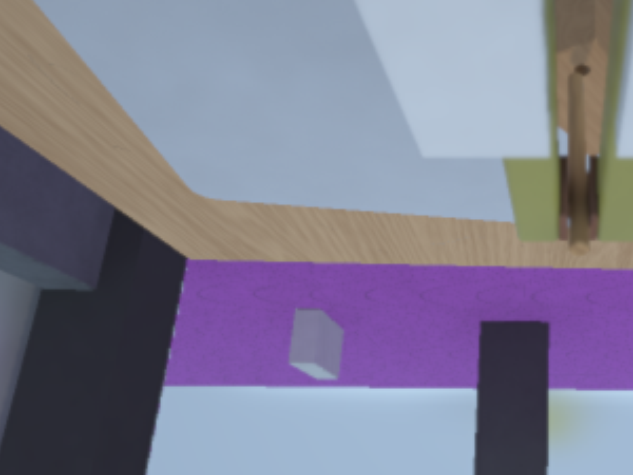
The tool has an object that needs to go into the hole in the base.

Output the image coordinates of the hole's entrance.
(582, 70)
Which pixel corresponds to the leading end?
(575, 79)
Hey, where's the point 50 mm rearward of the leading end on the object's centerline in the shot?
(578, 200)
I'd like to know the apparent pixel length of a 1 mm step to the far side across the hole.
2.2
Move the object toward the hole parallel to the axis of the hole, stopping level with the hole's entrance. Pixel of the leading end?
(575, 65)
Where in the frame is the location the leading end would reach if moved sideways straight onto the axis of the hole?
(582, 83)
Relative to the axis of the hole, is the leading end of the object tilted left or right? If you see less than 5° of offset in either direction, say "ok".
ok
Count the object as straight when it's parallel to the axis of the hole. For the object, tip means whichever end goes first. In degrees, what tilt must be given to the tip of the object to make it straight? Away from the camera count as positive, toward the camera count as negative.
-21°
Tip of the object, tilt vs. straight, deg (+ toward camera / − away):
-21°
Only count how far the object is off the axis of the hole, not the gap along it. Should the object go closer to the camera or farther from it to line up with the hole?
Farther
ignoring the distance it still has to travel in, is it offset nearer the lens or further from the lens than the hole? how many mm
nearer the lens, 2.1 mm
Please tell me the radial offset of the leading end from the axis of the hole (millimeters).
2.8 mm
